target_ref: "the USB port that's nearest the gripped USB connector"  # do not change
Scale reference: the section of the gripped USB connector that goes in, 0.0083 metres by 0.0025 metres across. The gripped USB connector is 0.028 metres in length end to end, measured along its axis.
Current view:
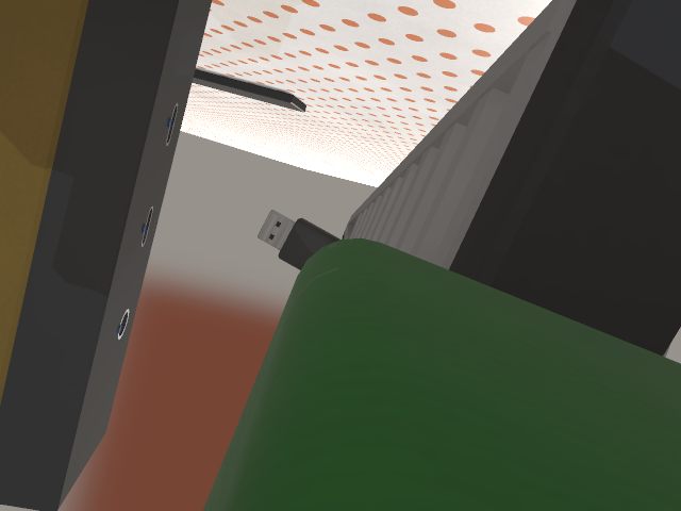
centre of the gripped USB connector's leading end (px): [264, 223]
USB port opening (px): [147, 226]
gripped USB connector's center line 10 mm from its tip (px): [299, 242]
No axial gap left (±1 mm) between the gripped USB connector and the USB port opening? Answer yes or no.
no
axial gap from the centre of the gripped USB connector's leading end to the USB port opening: 26.8 mm
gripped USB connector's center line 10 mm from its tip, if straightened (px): [302, 233]
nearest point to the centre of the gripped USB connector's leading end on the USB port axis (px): [256, 255]
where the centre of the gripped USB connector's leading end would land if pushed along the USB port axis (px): [156, 193]
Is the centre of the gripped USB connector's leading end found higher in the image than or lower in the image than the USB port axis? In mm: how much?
8.2 mm higher
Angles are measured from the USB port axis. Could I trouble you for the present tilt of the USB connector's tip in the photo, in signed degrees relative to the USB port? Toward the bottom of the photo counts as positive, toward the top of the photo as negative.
-14.3°
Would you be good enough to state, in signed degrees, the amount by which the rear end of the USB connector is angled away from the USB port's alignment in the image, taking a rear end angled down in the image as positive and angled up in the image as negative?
+14.3°
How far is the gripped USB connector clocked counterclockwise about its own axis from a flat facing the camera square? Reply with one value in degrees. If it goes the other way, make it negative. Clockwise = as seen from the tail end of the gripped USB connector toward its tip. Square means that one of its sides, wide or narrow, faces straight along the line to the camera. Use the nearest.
13.8
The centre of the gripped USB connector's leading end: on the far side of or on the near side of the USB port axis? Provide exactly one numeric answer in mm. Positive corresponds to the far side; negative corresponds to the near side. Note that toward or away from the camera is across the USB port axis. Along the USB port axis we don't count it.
0.5
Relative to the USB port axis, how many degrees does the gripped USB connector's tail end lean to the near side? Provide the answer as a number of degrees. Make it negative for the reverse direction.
9.5
